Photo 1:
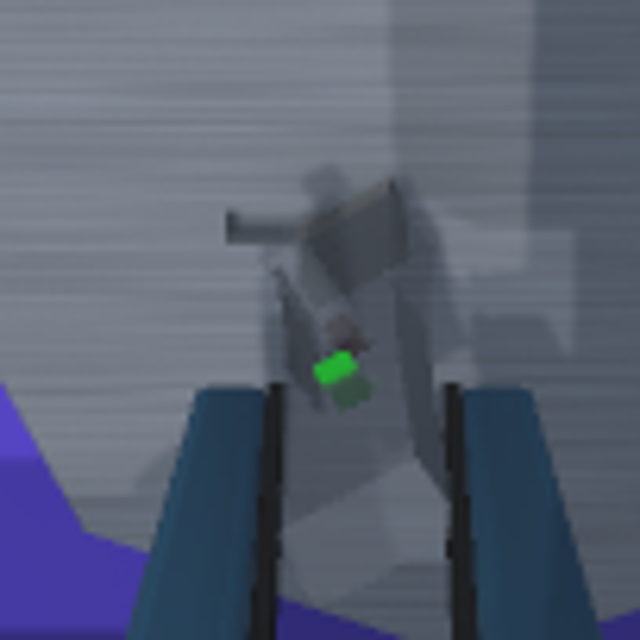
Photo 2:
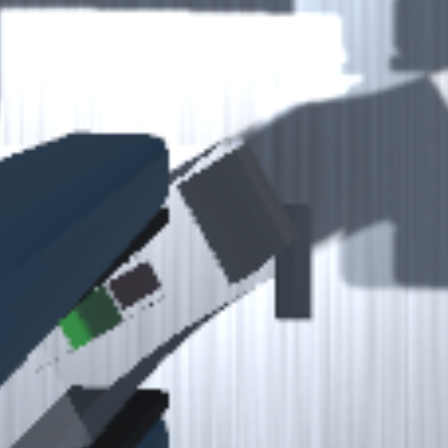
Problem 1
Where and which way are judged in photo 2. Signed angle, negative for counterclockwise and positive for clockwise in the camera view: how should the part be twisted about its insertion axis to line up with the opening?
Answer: 31.3°
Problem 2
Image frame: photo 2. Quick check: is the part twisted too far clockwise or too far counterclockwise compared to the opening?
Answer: counterclockwise
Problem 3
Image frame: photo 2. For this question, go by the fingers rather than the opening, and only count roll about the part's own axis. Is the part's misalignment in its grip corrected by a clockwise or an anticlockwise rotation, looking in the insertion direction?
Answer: Clockwise
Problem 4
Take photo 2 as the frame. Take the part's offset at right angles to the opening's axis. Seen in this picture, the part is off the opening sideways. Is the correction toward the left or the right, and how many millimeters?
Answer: Toward the right, 2.3 mm
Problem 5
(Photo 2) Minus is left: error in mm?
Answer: -2.3 mm
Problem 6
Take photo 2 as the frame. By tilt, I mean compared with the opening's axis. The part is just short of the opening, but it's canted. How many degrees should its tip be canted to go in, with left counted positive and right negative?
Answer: +3.6°
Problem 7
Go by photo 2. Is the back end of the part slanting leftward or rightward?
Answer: It slants leftward.
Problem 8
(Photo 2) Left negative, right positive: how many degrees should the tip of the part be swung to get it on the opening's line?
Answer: -3.6°
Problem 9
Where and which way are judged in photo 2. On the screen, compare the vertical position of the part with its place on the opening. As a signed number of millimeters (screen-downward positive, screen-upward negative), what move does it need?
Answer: +5.9 mm
